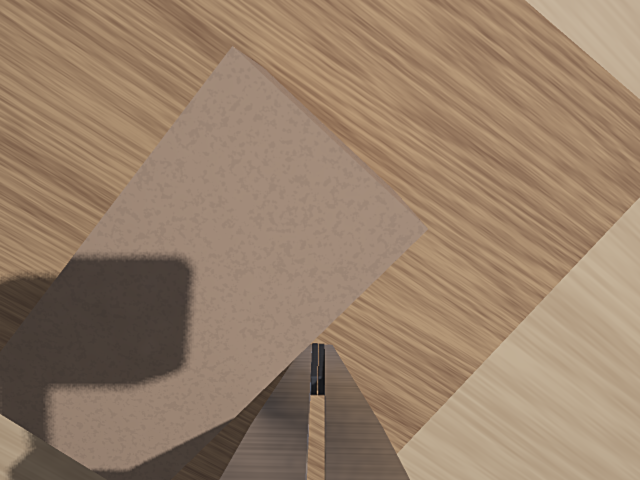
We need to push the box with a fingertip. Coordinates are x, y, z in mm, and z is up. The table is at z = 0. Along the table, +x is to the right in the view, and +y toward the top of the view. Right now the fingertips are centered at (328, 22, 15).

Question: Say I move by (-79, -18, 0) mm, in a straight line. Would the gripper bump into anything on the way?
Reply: Yes

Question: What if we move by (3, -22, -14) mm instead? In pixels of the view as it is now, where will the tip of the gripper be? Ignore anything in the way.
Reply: (325, 375)
